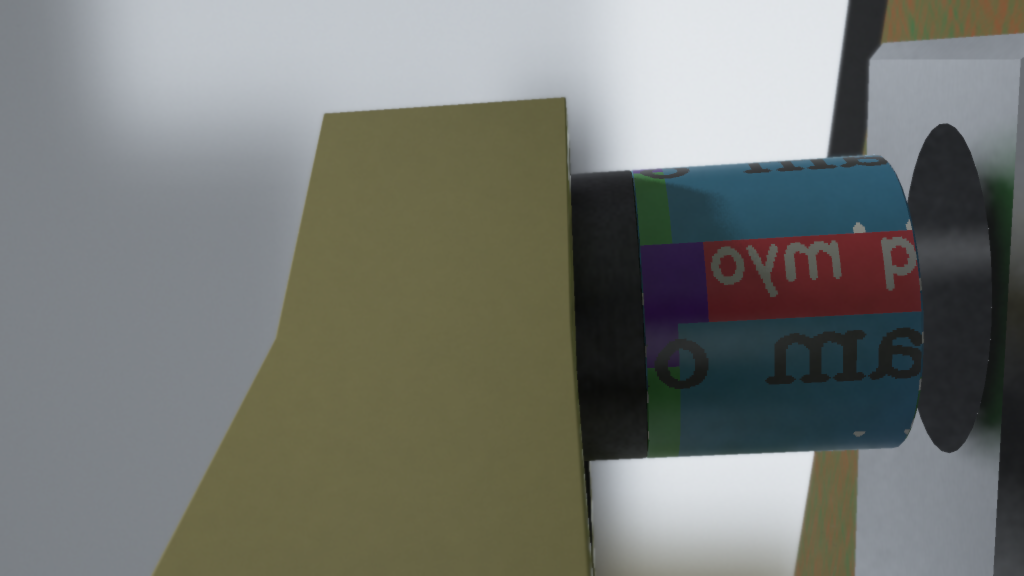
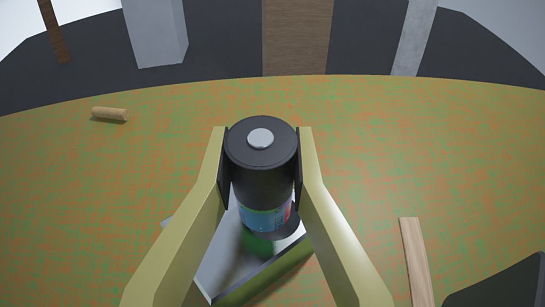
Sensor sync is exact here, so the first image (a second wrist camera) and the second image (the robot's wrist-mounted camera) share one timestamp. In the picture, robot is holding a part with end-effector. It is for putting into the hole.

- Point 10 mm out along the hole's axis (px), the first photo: (819, 289)
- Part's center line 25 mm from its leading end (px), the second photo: (262, 180)

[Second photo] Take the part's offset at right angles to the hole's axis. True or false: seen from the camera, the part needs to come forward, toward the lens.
True

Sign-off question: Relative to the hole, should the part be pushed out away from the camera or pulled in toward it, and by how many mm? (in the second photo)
In toward the camera, 2.5 mm
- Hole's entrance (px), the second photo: (273, 216)

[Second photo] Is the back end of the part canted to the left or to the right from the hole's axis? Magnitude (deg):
0°

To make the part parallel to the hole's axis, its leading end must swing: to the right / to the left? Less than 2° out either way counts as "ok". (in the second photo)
ok
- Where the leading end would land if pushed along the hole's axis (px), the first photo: (925, 300)
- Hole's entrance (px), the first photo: (940, 288)
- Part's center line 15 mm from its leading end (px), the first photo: (714, 309)
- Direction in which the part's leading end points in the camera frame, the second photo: [0.00, 0.64, 0.77]

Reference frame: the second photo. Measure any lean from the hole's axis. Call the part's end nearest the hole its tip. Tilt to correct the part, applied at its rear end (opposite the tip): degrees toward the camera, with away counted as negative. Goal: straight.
-3°

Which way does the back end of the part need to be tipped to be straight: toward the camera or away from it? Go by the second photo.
The back end needs to be tipped away from the camera.
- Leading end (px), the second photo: (264, 208)
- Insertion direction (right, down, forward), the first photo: [0.99, -0.01, -0.11]
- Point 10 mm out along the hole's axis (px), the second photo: (273, 205)
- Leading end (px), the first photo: (884, 300)
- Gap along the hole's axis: 3.5 mm
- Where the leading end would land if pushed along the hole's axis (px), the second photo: (264, 211)
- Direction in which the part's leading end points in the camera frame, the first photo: [1.00, -0.05, -0.08]

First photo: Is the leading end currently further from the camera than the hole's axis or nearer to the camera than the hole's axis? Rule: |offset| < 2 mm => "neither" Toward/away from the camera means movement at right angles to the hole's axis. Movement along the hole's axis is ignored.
Further

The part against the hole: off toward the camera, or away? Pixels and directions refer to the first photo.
away
